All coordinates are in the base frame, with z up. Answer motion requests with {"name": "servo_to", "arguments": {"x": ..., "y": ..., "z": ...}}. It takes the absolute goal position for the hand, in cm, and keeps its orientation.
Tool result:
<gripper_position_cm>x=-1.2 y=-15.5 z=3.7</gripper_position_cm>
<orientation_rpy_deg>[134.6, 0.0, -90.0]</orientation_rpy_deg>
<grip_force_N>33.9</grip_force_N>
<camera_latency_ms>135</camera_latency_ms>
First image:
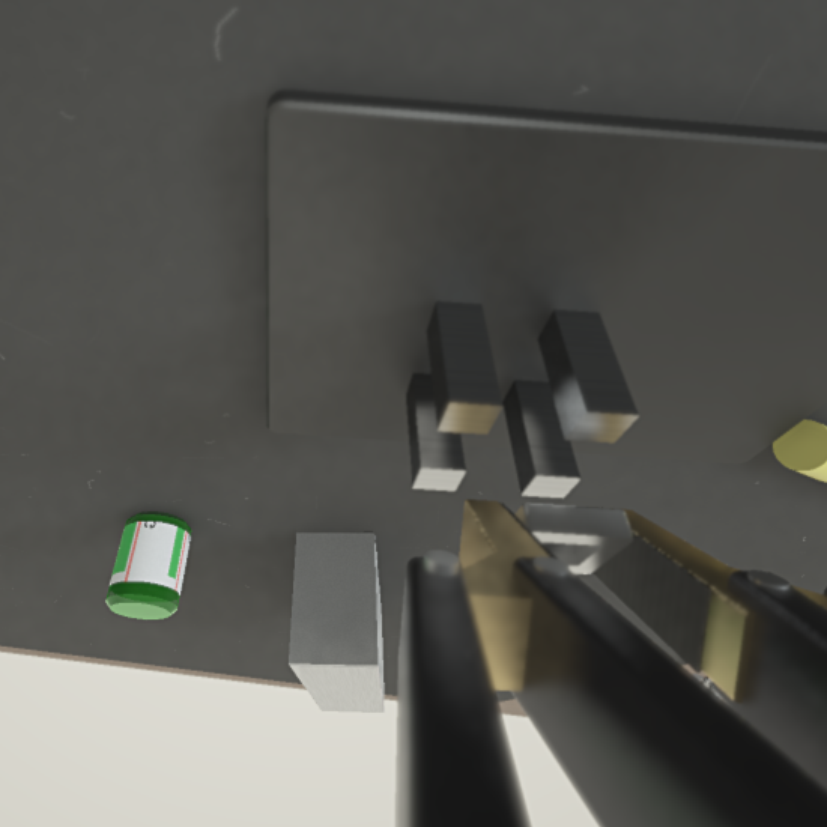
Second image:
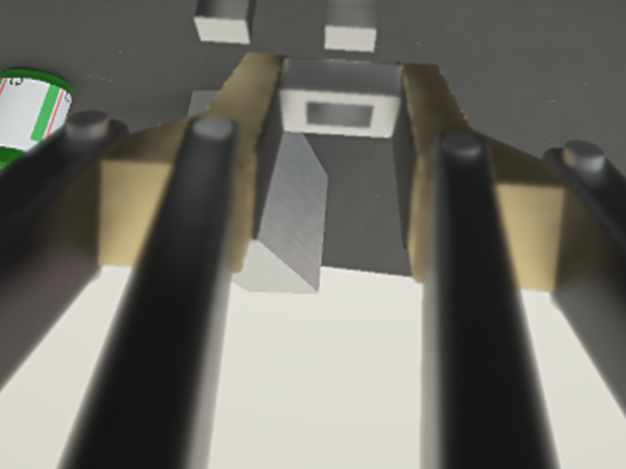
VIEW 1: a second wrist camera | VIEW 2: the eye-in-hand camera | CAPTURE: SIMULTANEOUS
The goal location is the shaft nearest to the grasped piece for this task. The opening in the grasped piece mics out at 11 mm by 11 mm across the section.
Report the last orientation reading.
[134.6, 0.0, -90.0]

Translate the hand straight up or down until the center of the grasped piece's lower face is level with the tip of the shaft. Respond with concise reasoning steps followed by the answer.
Now at x=-1.2 y=-15.5 z=3.7
Move by x=0.0 y=0.0 z=-0.8
x: -1.2 + 0.0 = -1.2
y: -15.5 + 0.0 = -15.5
z: 3.7 - 0.8 = 2.9
=> {"name": "servo_to", "arguments": {"x": -1.2, "y": -15.5, "z": 2.9}}
